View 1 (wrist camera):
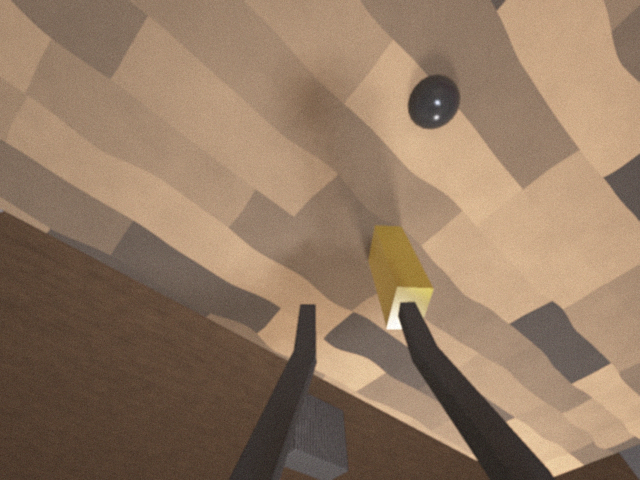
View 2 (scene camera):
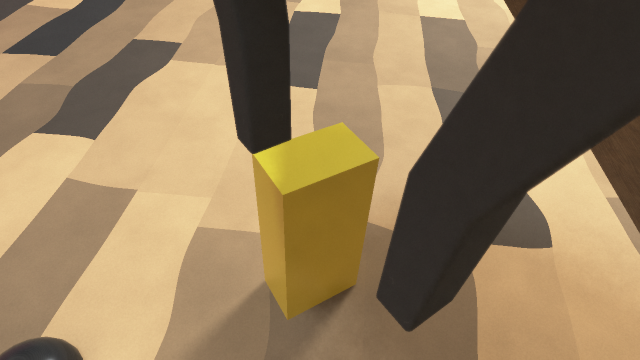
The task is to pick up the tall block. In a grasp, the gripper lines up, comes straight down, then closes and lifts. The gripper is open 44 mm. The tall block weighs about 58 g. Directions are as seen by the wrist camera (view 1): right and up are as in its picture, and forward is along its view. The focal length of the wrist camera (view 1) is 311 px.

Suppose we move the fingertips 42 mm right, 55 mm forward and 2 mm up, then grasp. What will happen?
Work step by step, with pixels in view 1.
Open fingertips: [376, 290] and [438, 289]
Their height above the table: 56 mm
Way in: clear.
The fingers overlap it by 23 mm from their tips.
Width at the pads: 24 mm
Once gripped, the pads press on it head-on.
Weight: about 58 g
Center of mass: [395, 272], 3 mm horizontally from the middle of where it's gripped
The pads can hold that.
Answer: It's held firmly, and lifts cleanly.

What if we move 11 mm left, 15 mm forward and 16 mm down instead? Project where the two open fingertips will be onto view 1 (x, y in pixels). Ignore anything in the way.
[296, 333] and [372, 331]

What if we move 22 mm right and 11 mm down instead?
[357, 332] and [440, 330]

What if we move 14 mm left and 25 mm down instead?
[288, 359] and [371, 357]

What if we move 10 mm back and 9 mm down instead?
[315, 334] and [403, 332]

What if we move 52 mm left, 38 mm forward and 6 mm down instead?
[236, 308] and [304, 306]

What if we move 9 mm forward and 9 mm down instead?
[316, 324] and [394, 322]

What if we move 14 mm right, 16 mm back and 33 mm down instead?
[345, 388] and [437, 385]

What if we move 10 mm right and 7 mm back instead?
[335, 314] and [421, 312]
